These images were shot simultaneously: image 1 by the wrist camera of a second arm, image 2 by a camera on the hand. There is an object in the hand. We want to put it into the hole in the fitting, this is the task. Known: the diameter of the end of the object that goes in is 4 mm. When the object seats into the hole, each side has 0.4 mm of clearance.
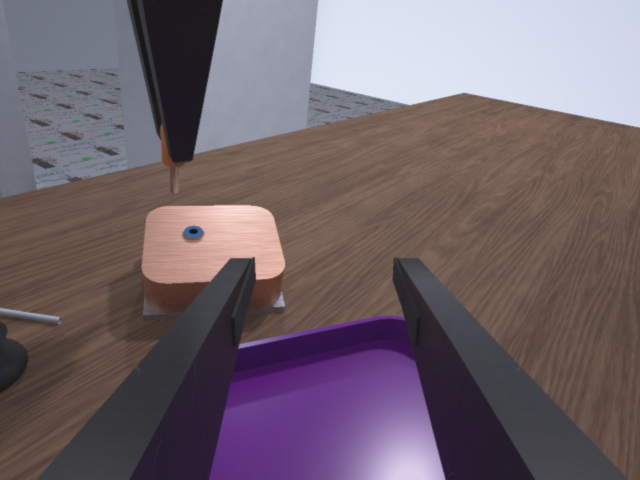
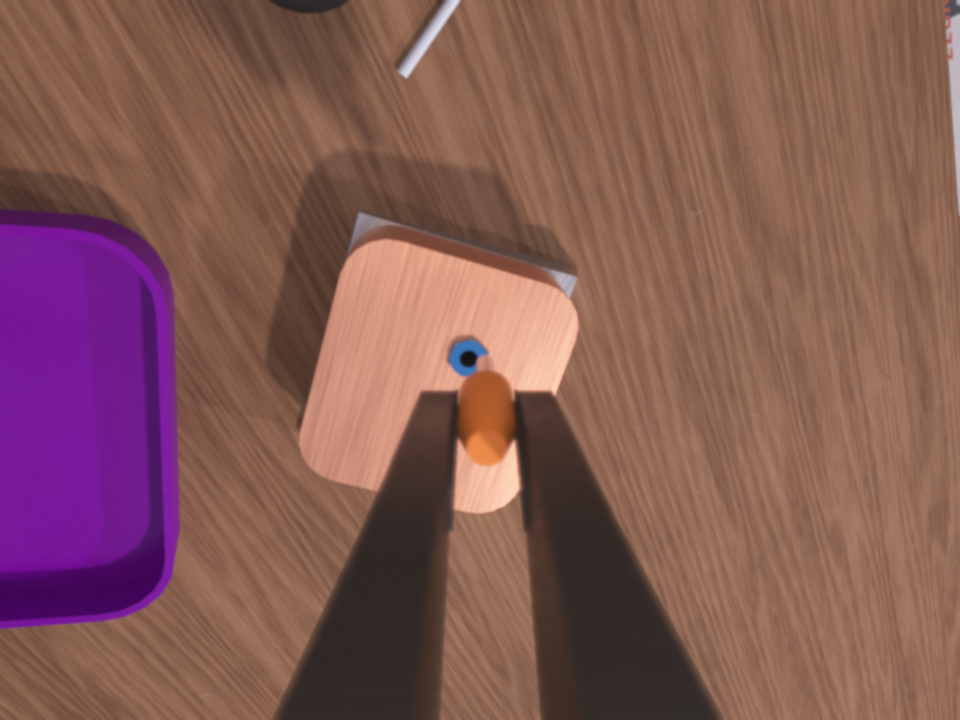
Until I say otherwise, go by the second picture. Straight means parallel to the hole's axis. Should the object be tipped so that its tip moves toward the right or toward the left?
Its tip should move toward the left.
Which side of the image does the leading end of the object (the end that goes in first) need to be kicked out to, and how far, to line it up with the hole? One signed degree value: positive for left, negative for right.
4°
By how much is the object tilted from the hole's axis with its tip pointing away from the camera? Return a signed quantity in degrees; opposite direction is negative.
1
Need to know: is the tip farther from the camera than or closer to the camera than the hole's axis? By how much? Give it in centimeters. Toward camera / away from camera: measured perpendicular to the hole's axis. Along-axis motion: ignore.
0.78 cm closer
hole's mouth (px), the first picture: x=193, y=231
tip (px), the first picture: x=174, y=191
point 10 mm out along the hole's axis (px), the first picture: x=193, y=216
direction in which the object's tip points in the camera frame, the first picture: [-0.19, 0.73, 0.65]
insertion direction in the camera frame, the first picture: [-0.15, 0.78, 0.61]
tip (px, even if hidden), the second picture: x=485, y=362
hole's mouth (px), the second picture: x=468, y=358
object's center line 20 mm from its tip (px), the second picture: x=486, y=398
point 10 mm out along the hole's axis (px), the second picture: x=471, y=373
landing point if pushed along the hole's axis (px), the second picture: x=477, y=328
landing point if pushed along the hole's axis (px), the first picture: x=176, y=232
